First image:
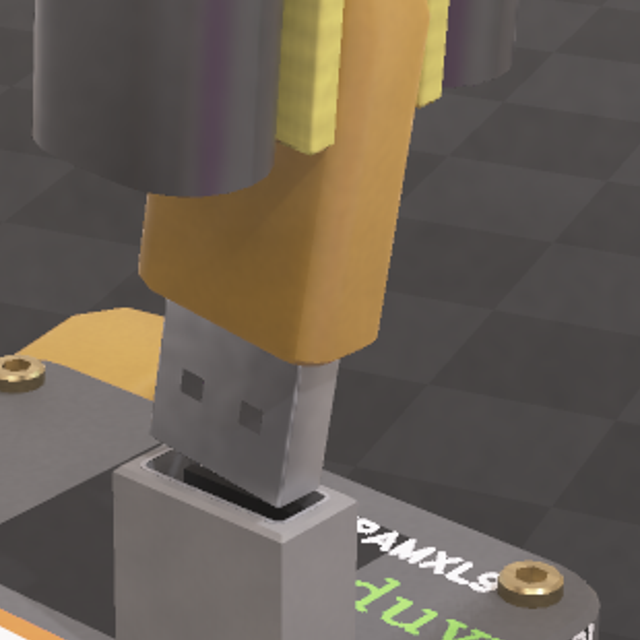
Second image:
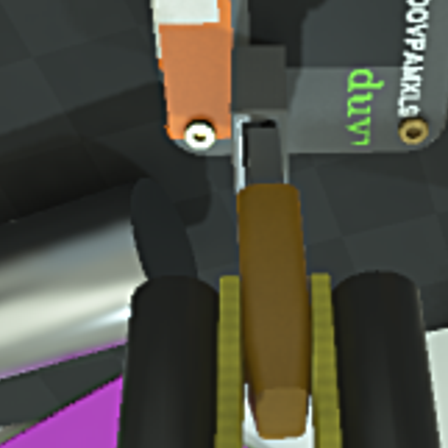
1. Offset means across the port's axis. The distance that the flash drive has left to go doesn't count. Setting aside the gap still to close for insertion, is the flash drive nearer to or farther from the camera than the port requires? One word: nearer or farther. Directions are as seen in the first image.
farther
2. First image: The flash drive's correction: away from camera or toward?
Toward the camera.
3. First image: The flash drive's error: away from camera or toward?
Away from the camera.
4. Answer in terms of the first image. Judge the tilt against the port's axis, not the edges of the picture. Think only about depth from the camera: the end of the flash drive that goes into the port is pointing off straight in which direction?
Away from the camera
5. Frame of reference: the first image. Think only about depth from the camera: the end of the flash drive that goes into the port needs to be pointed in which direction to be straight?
Toward the camera
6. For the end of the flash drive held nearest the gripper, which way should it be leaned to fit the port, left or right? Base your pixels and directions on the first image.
left
